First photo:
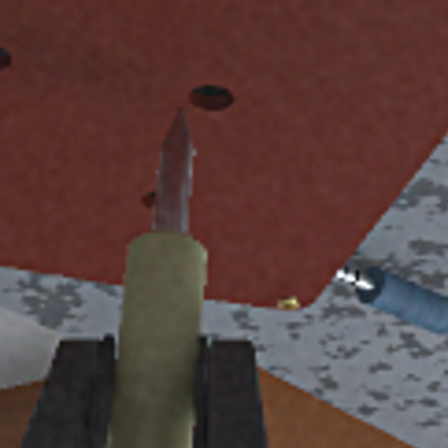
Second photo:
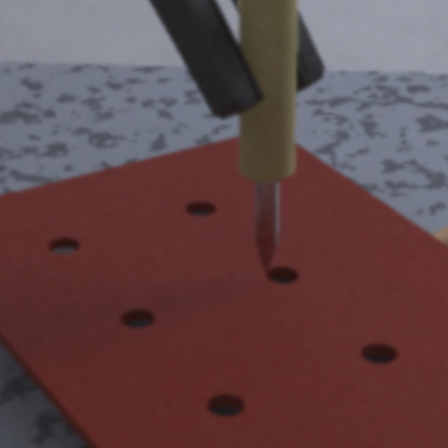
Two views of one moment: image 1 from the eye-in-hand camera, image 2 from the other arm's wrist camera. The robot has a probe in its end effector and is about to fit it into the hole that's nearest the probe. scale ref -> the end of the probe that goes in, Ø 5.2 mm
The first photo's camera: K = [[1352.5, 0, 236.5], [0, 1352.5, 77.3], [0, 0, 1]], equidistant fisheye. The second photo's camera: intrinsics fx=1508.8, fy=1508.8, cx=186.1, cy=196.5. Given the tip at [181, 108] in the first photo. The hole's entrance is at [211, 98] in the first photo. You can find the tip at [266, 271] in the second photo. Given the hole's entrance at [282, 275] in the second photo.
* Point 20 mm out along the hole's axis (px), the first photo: [205, 207]
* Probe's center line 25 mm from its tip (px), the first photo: [167, 248]
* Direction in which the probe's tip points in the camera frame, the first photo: [0.06, -0.83, 0.56]
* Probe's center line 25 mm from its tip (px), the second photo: [266, 169]
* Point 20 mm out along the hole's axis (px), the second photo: [284, 194]
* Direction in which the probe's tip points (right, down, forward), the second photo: [0.02, 0.88, 0.47]
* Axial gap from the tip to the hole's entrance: 2.6 mm
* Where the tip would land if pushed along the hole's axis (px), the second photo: [265, 281]
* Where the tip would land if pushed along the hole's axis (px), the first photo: [182, 94]
